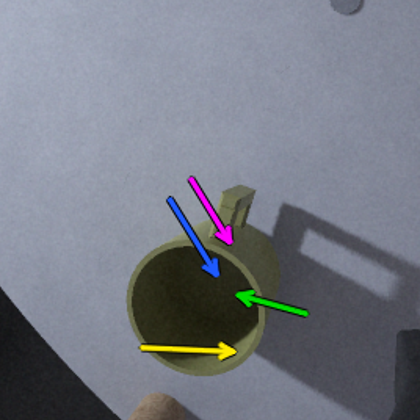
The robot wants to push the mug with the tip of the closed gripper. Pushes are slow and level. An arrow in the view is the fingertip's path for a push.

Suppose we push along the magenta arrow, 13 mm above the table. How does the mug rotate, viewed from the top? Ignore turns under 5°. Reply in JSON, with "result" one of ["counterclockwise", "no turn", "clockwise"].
{"result": "clockwise"}
